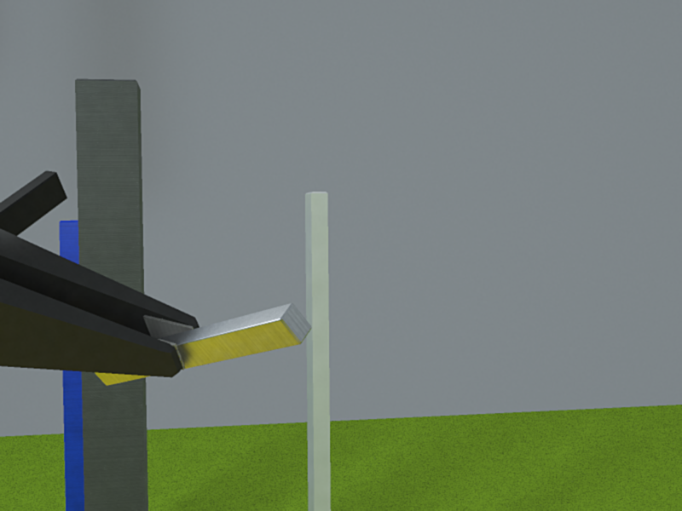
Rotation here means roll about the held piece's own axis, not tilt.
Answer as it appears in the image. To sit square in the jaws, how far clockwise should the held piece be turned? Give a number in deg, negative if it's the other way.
+4
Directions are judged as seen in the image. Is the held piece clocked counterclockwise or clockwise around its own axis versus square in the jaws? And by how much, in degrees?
4° counterclockwise
